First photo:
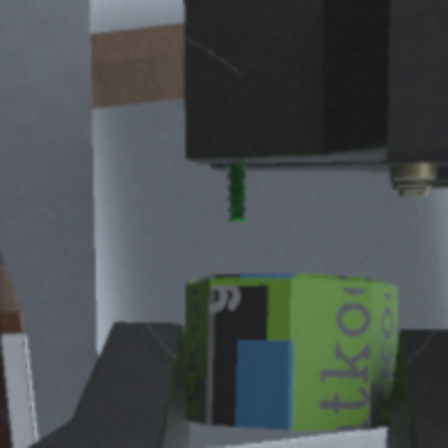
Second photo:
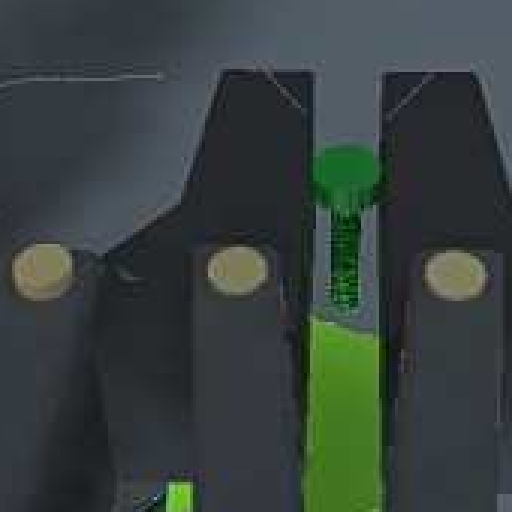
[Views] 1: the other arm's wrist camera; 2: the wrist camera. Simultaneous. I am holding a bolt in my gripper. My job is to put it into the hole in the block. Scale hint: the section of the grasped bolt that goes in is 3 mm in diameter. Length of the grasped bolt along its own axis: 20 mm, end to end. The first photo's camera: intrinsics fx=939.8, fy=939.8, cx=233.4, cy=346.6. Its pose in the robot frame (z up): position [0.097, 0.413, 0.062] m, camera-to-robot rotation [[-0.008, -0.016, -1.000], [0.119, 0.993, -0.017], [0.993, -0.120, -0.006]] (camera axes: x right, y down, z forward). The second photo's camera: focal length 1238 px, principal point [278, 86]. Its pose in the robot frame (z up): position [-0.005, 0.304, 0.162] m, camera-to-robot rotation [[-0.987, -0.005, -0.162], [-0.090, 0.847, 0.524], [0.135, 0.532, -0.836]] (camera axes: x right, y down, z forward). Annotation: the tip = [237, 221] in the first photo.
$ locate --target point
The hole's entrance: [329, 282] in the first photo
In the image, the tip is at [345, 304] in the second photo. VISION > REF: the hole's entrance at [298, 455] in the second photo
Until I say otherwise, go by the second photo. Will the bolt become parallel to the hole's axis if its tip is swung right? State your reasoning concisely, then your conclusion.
Tip at [345, 304]
10 mm back along its center line: [346, 239]
If it were straight, that would be at [359, 240]
The difference has a component of 13.3 px left
At about 9.85 px/mm, that's 13.3 / 9.85 = 1.4 mm
Its tail end leans asin(1.4 / 10) = 8° that way, so its tip points right
Final answer: No

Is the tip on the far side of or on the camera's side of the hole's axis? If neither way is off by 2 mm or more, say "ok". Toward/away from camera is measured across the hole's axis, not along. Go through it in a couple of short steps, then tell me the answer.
The second photo: tip at [345, 304], hole at [298, 455]
The first photo: tip at [237, 221], hole at [329, 282]
Let g be the gap along the axis, d the offset away from the second photo's camera, and s the offset to the right in the second photo
s ≈ 1.5 mm
In the second photo it looks 16.2 mm out along the axis: 0.56 g + 0.83 d - 0.01 s = 16.2
In the first photo it looks 8.3 mm out along the axis: 1.0 g - 0.02 d - 0.08 s = 8.3
Solving: g = 8.7 mm, d = 13.7 mm
Final answer: Far side

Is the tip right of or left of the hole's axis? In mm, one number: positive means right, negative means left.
1.5

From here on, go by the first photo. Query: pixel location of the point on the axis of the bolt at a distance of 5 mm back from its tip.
[236, 185]

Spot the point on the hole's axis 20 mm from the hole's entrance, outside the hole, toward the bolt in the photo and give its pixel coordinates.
[333, 132]

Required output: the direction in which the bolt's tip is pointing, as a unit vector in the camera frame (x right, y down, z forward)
[0.00, 0.99, 0.12]

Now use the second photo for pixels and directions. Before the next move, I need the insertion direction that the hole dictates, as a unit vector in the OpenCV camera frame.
[-0.11, 0.76, 0.64]

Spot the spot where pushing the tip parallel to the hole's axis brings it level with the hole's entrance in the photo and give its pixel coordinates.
[334, 354]

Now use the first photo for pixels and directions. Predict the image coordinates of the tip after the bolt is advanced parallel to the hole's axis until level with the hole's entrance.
[235, 283]
